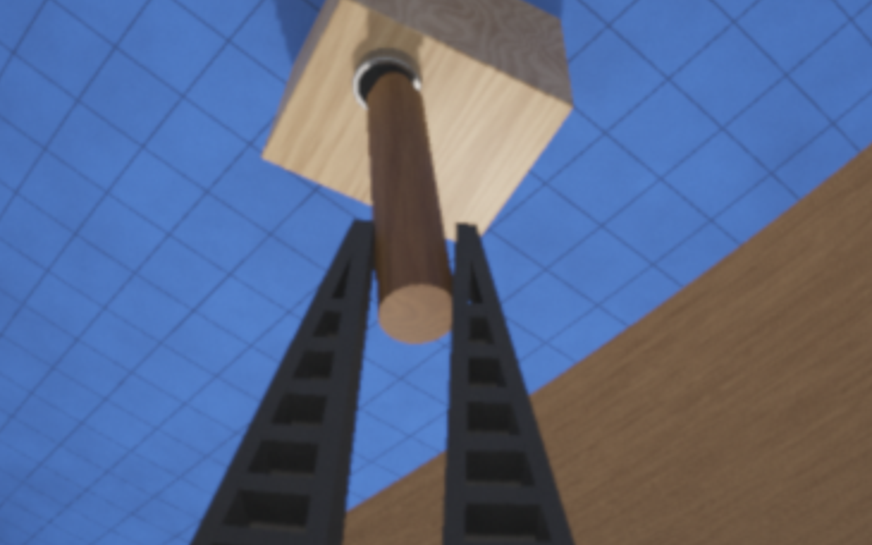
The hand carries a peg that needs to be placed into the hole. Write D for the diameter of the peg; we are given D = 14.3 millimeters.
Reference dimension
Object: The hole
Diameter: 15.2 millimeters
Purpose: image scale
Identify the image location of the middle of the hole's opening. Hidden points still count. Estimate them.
[386, 88]
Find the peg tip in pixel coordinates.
[393, 88]
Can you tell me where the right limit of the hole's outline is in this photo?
[415, 93]
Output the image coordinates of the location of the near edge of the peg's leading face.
[395, 72]
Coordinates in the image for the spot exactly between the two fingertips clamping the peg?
[415, 239]
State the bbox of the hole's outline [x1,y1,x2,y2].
[356, 63, 415, 113]
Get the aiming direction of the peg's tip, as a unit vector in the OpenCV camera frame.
[-0.13, -0.48, 0.87]
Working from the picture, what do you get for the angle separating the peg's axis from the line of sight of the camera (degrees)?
28.4
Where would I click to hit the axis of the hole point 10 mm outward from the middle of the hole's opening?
[382, 109]
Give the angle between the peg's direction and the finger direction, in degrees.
9.1
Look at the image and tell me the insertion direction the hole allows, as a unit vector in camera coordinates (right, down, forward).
[0.01, -0.52, 0.85]
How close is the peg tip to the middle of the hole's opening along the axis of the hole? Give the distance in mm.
0.8 mm
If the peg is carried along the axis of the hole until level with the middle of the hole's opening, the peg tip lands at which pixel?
[393, 86]
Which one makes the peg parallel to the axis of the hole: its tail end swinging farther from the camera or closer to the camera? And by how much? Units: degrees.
4.2 degrees farther
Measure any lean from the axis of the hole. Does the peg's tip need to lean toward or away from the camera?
It needs to lean toward the camera.
